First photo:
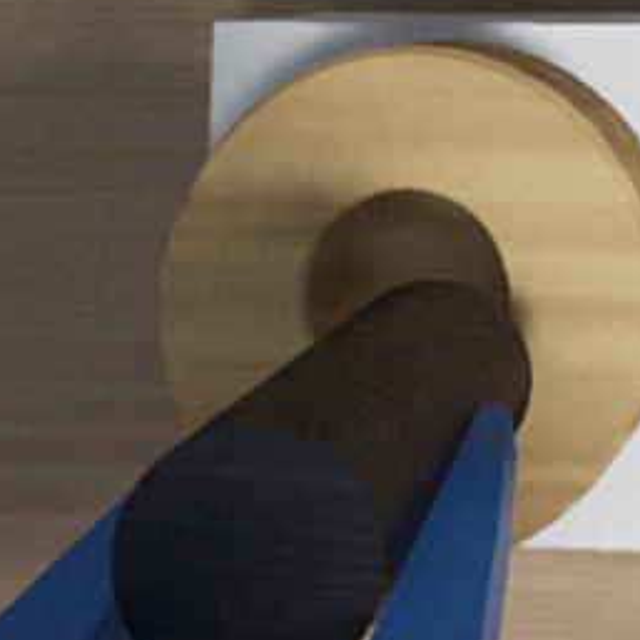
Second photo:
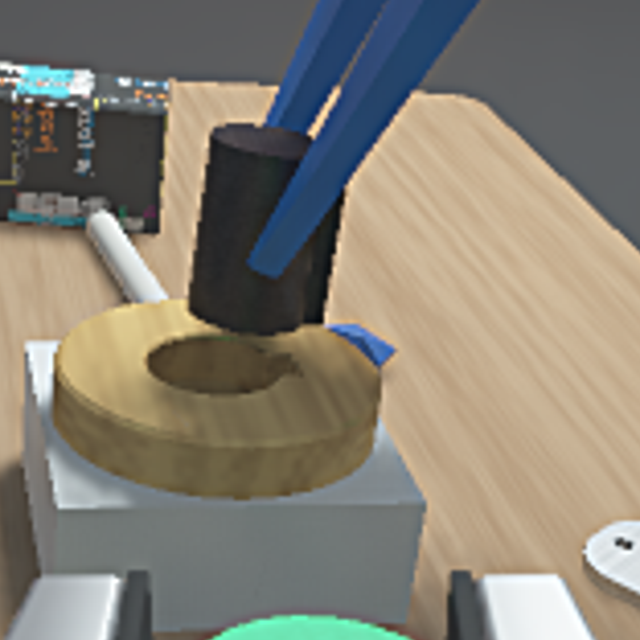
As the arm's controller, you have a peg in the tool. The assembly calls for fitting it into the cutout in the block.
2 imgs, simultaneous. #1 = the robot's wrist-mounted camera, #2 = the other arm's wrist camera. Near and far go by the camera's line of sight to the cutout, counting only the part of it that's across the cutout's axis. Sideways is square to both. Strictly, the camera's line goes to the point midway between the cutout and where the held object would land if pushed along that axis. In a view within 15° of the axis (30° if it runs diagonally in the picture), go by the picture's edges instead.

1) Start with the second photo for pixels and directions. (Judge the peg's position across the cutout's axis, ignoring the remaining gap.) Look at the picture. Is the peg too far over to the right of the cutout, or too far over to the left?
right
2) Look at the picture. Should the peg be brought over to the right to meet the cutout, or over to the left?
left
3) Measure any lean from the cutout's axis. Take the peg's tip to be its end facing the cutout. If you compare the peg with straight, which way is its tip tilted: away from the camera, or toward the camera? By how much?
Toward the camera, 4.0 degrees
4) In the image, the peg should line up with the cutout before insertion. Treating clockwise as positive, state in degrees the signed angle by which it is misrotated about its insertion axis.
+5.6°
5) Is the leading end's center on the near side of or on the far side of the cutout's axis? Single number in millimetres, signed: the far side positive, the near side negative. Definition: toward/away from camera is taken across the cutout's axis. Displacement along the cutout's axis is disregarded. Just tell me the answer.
8
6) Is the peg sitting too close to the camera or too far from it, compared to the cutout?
Too far
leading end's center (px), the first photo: [432, 379]
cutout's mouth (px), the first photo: [403, 295]
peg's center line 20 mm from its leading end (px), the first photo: [329, 482]
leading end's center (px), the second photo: [244, 313]
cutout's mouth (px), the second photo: [212, 364]
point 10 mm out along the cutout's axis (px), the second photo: [217, 311]
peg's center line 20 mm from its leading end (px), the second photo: [261, 205]
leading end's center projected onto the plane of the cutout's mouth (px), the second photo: [240, 347]
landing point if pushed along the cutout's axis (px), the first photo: [462, 356]
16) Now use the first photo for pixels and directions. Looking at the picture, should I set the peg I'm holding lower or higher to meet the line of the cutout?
higher
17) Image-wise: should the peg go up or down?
Up
